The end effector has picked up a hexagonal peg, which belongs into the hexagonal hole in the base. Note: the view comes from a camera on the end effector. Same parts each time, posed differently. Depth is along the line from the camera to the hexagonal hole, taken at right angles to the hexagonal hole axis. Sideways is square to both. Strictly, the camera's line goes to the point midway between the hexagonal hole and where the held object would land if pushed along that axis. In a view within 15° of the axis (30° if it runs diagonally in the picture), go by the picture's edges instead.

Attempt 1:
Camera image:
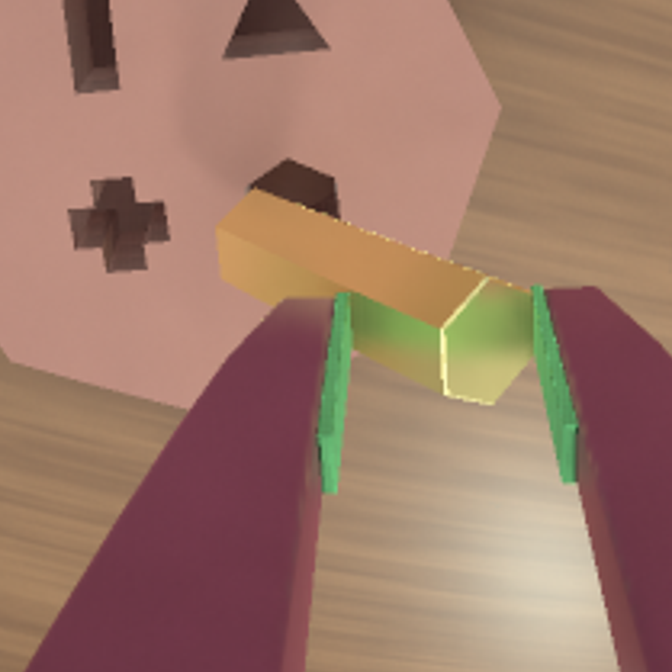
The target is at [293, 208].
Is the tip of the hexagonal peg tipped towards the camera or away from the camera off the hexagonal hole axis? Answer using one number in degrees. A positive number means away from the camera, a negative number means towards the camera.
5

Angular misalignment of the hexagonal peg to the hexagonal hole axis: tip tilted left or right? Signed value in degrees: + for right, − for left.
-32

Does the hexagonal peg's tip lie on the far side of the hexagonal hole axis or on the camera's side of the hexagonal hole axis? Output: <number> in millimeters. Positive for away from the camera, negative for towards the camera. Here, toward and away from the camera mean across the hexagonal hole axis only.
1.3

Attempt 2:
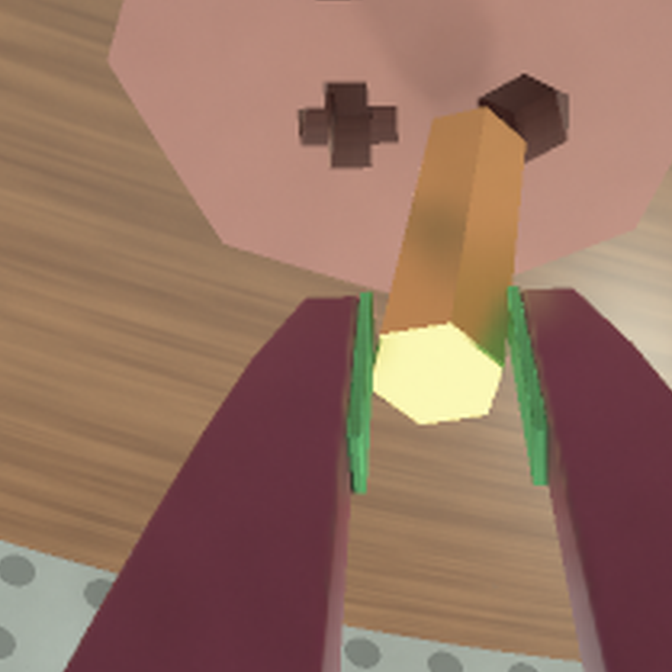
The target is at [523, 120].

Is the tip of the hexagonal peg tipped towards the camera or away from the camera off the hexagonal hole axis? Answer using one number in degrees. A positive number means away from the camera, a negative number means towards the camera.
1

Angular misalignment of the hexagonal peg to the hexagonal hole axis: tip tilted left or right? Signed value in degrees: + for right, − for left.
8

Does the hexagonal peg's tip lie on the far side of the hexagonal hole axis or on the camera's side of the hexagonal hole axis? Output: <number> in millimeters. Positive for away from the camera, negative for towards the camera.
-1.7

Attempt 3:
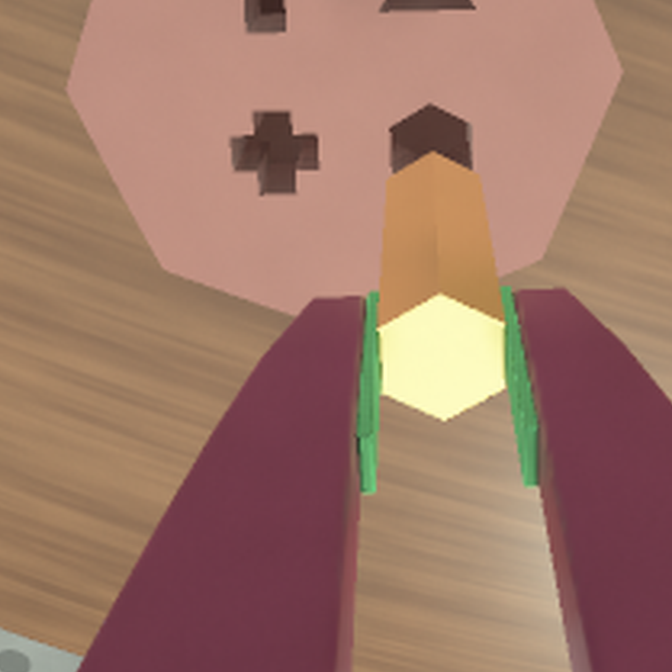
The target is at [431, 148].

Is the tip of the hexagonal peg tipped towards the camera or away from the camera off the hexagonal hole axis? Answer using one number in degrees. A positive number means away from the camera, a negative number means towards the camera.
0

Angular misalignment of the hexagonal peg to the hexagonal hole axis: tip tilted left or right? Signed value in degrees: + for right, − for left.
0

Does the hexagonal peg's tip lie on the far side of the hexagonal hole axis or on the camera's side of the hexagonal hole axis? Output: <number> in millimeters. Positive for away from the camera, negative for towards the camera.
0.0

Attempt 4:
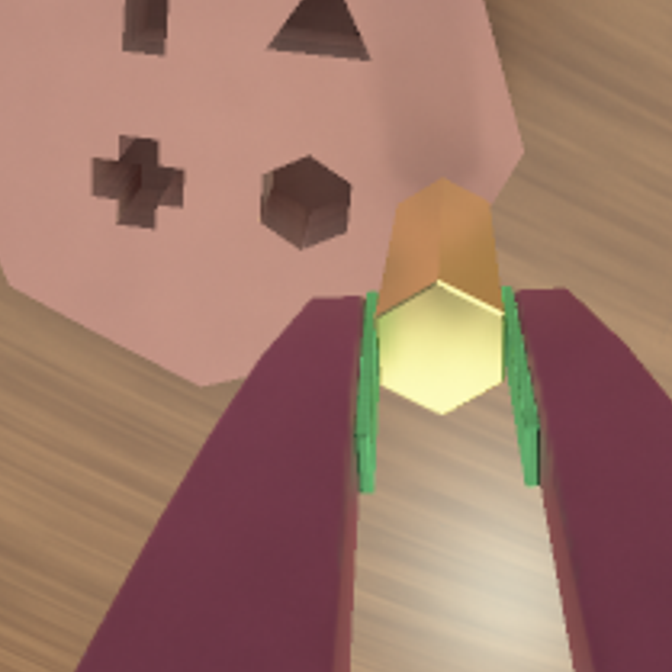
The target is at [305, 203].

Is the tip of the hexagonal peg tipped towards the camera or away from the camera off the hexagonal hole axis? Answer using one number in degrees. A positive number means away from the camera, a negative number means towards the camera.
6

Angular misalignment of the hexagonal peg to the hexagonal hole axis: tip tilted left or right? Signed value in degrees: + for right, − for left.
3

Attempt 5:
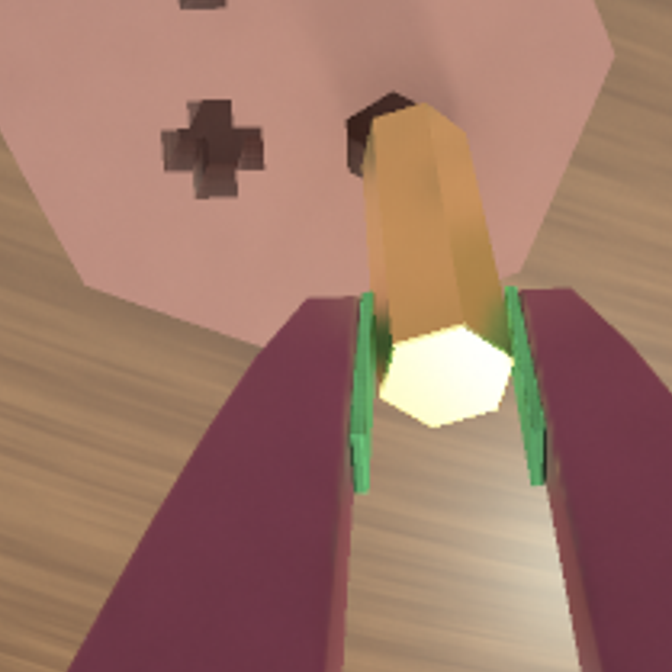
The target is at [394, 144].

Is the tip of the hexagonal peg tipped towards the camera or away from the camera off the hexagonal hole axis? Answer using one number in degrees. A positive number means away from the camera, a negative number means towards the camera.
-14

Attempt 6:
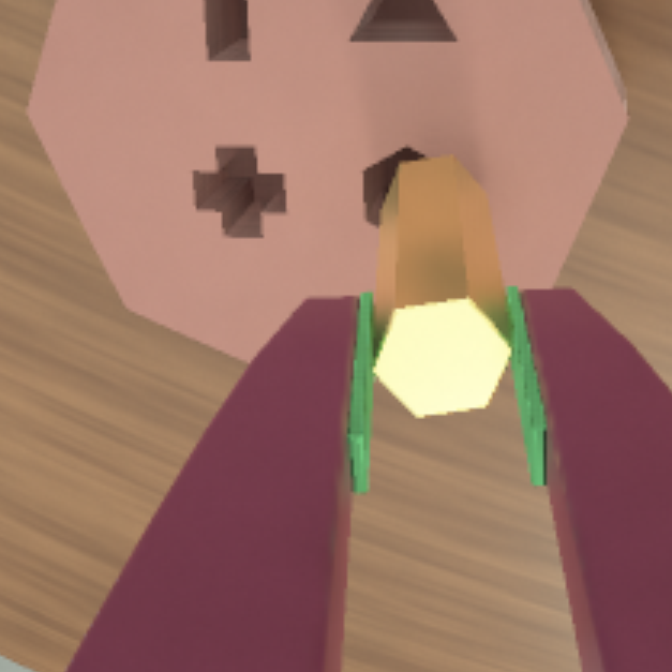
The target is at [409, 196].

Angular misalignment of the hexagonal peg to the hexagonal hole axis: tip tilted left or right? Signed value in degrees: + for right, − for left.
-8

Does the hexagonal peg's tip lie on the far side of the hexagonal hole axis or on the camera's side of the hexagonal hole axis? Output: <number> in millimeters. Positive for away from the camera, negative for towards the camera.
-2.2

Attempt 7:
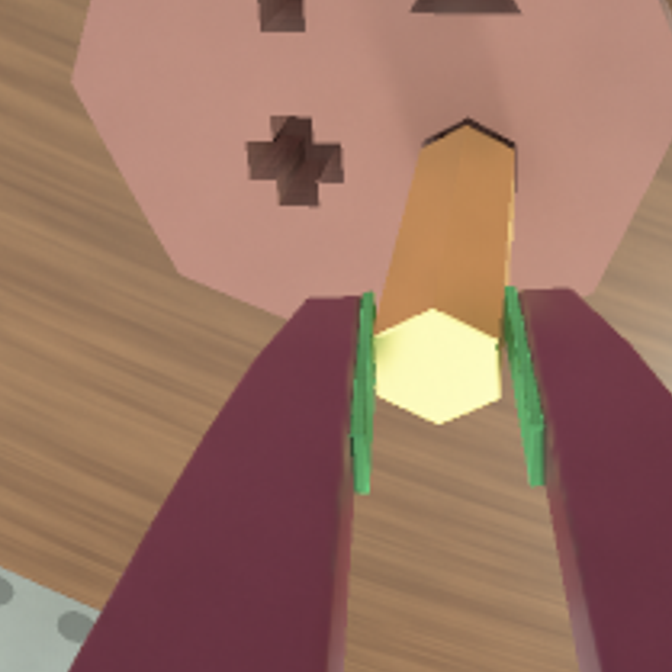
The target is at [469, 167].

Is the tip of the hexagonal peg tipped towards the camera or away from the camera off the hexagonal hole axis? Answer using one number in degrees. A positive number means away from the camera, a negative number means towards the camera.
0

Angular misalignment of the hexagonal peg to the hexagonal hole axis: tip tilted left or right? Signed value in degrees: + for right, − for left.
-2

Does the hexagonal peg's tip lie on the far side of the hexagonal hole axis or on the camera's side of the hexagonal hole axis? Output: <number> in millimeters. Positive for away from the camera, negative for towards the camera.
-0.1

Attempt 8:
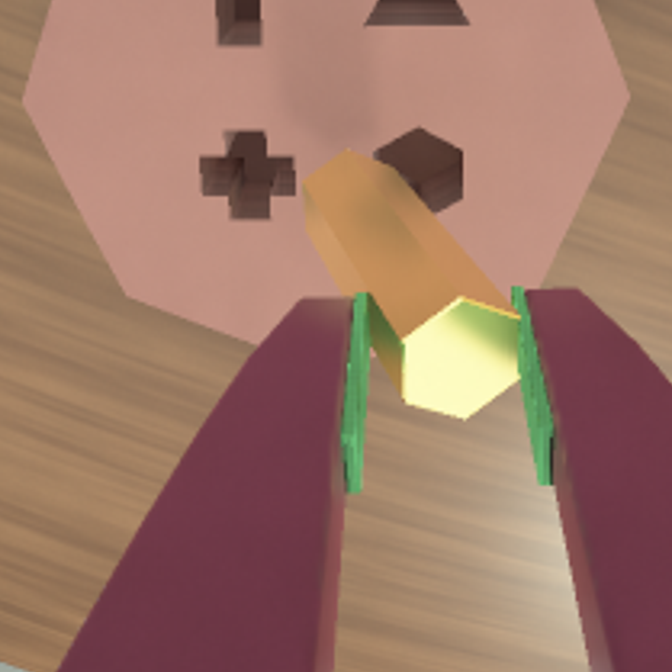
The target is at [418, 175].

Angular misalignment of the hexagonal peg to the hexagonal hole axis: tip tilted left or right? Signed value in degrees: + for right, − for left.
-18
